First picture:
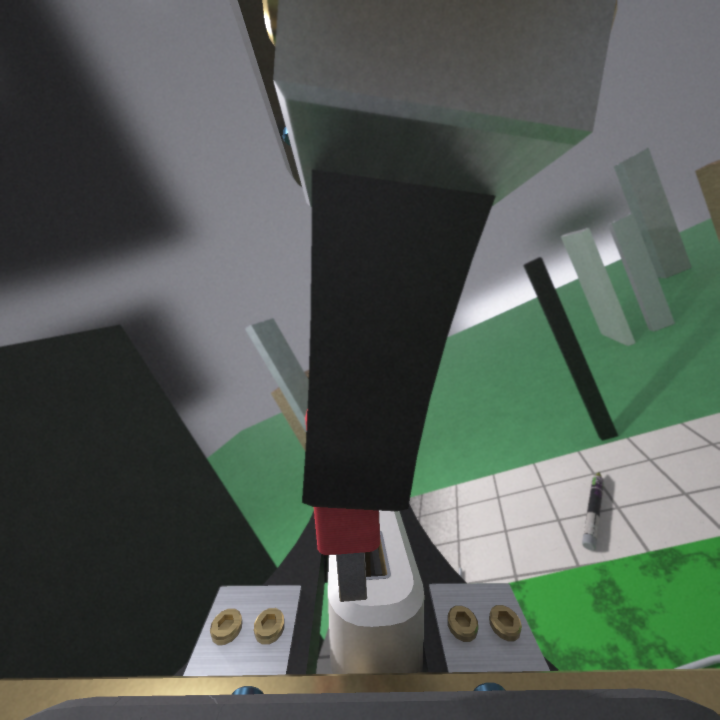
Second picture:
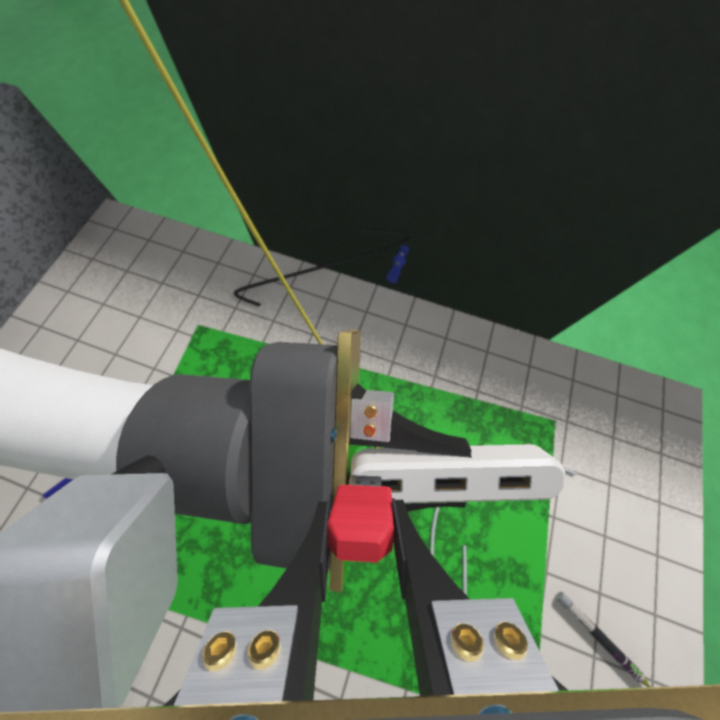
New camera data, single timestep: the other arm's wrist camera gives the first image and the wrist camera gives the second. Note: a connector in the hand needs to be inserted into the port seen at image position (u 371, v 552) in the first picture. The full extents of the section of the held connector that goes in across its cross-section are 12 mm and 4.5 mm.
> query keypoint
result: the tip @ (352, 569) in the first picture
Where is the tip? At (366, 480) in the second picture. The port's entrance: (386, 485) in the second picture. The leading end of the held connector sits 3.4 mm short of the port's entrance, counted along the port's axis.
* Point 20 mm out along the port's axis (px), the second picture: (392, 517)
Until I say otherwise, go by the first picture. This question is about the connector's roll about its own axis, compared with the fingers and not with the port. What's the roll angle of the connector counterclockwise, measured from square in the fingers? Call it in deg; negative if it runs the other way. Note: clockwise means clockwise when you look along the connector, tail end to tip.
-1
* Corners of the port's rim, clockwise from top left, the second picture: (370, 480), (401, 479), (401, 491), (370, 492)
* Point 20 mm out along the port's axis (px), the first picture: (370, 460)
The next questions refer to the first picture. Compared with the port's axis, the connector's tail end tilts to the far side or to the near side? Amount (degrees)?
5 degrees to the near side
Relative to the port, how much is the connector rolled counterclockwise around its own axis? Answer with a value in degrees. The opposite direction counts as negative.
-1
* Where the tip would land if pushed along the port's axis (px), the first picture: (352, 586)
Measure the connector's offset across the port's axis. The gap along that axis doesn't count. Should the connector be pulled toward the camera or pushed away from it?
pushed
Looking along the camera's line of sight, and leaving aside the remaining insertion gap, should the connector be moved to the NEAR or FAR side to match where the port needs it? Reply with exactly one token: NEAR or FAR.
FAR
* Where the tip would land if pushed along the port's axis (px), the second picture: (365, 476)
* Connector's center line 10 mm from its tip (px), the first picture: (349, 521)
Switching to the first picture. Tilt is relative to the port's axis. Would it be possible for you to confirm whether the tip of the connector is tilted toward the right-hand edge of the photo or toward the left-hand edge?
It is tilted toward the right-hand edge.
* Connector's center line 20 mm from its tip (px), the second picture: (362, 510)
